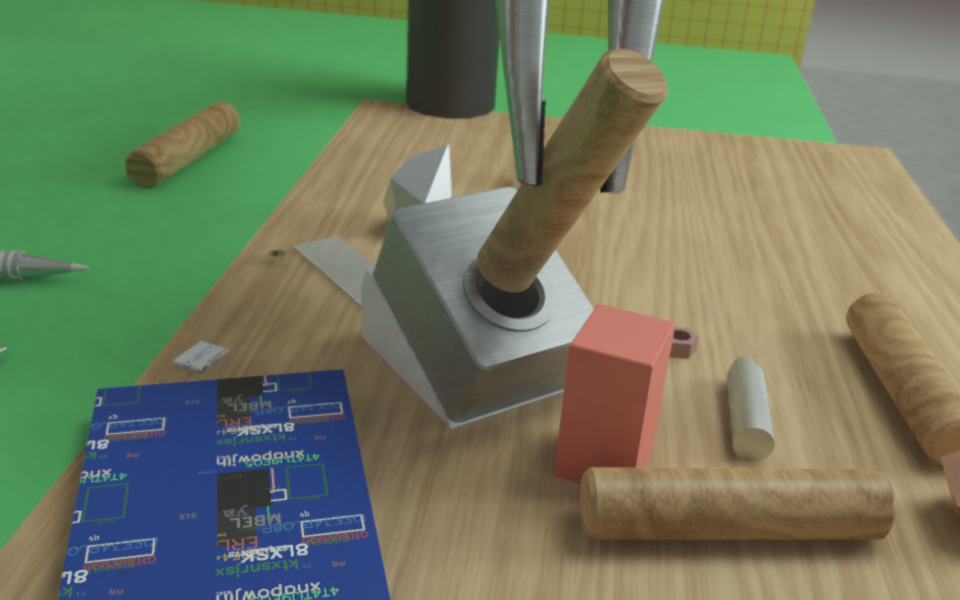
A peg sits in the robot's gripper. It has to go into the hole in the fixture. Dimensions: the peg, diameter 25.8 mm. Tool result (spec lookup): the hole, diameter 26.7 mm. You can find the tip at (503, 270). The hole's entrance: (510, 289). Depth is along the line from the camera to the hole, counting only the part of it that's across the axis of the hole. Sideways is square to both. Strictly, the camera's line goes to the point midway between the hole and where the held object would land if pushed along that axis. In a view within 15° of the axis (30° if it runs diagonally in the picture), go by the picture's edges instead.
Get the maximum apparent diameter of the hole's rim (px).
63 px
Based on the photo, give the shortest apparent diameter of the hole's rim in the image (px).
47 px
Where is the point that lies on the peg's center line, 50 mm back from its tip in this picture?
(556, 191)
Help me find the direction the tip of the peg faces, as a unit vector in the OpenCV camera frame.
[-0.39, 0.58, 0.72]
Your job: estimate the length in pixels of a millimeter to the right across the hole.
2.4
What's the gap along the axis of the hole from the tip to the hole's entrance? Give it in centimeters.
0.30 cm
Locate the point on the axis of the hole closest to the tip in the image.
(513, 285)
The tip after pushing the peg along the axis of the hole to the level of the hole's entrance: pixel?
(501, 274)
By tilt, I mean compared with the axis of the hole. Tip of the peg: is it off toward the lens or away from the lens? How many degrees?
Toward the lens, 3°
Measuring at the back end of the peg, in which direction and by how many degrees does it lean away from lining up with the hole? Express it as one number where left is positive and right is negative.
-5°
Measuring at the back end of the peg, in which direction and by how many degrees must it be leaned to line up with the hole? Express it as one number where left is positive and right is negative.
+5°
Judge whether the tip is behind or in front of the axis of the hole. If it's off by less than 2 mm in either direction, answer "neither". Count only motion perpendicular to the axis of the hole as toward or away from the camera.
behind
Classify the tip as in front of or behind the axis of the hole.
behind
